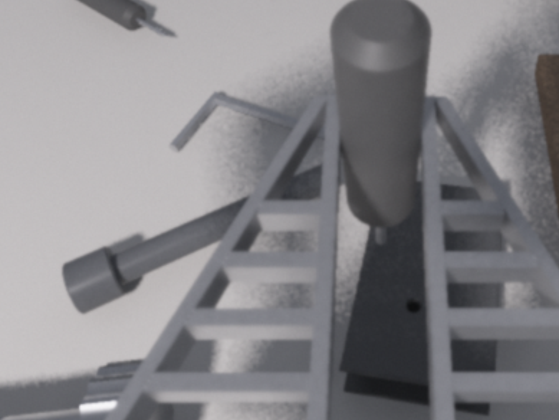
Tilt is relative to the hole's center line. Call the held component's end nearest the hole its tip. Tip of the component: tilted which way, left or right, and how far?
2° to the left
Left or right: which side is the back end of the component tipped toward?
Right
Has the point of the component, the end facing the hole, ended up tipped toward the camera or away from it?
Away from it
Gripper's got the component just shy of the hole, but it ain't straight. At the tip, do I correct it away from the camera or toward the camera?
Toward
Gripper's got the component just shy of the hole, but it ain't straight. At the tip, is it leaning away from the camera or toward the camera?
Away
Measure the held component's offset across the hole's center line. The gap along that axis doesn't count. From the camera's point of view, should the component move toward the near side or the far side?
Toward the far side.
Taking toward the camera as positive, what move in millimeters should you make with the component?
-8.4 mm
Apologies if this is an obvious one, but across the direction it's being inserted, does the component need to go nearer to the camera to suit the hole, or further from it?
further
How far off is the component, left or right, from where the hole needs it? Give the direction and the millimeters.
6.4 mm left
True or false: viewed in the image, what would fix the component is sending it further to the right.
True
